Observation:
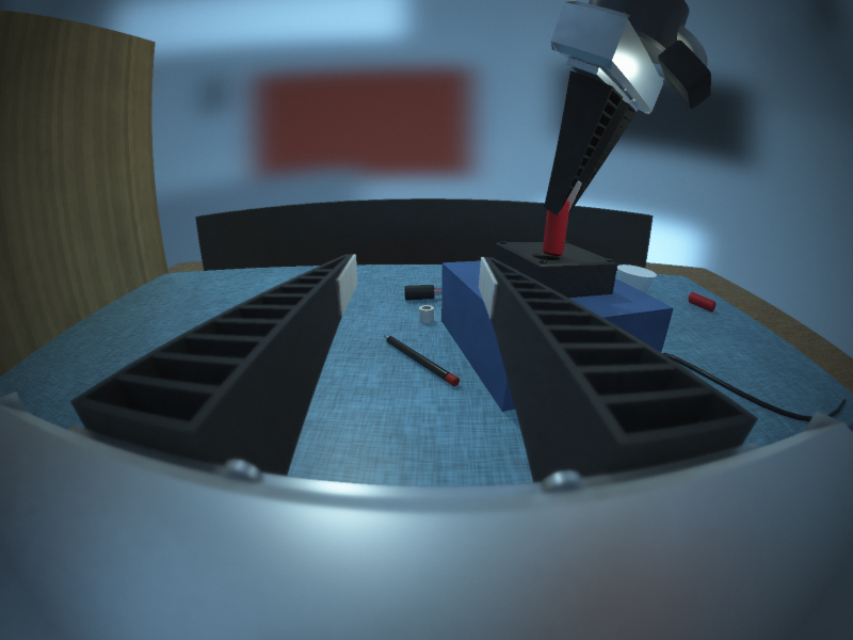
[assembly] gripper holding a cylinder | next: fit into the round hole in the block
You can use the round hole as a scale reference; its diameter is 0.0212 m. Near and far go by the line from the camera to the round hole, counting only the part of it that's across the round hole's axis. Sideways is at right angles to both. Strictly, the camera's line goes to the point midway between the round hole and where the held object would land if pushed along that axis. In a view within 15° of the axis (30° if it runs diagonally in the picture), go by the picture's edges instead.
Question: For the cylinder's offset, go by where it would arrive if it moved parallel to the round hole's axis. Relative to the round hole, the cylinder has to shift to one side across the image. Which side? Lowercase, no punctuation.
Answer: left

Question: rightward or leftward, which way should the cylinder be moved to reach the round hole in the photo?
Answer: leftward

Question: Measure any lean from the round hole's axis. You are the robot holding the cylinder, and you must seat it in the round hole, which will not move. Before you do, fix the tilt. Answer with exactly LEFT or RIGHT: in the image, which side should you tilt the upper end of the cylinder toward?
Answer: LEFT

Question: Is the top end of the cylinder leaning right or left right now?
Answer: Right

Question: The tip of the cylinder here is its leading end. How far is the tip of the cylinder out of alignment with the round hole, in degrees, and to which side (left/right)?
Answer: 3 degrees, left

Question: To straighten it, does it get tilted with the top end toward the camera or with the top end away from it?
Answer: Top toward
